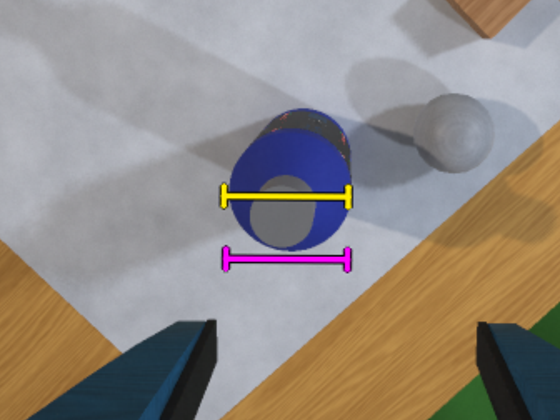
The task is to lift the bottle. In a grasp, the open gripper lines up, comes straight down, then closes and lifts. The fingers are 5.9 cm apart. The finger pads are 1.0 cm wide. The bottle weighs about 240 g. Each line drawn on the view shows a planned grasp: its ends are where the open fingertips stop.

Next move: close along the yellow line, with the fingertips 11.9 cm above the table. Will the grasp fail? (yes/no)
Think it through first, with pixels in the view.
Open fingertips: (223, 196) and (348, 196)
Way in: clear.
The fingers overlap it by 2.3 cm from their tips.
Width at the pads: 2.8 cm
Once gripped, the pads press on it head-on.
Weight: about 240 g
Center of mass: (296, 174), 0.3 cm horizontally from the middle of where it's gripped
The pads can hold that.
Answer: no
